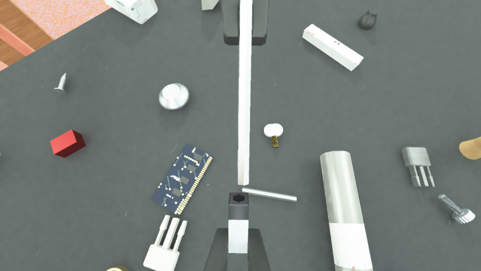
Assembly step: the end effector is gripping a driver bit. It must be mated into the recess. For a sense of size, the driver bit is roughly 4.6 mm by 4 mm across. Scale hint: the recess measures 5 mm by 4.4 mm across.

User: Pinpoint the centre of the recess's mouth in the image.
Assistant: [238, 198]
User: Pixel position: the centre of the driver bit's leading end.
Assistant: [242, 183]
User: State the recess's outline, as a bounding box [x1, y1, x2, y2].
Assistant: [232, 194, 244, 202]
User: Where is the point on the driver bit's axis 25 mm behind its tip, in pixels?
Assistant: [243, 116]
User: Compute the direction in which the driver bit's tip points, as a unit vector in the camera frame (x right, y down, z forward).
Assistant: [-0.01, 0.99, 0.10]
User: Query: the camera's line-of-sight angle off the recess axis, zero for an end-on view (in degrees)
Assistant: 55
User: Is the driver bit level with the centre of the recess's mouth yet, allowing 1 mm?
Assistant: no
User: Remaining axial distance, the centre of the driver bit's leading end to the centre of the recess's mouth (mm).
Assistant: 5.4 mm
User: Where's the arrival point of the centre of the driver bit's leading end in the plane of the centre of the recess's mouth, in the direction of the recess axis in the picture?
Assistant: [242, 196]
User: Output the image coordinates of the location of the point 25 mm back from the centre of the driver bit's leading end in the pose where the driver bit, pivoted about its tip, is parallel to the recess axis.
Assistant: [244, 117]
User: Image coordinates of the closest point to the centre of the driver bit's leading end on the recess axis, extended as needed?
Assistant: [239, 185]
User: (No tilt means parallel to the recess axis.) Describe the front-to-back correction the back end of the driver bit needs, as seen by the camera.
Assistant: Leaning toward the camera
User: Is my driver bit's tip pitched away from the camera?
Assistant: No.
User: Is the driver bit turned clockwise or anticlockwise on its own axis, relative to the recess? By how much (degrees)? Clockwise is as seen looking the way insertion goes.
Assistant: Hard to tell from this view: somewhere between 19° clockwise and 12° anticlockwise. I'd look again from closer, or from another side.
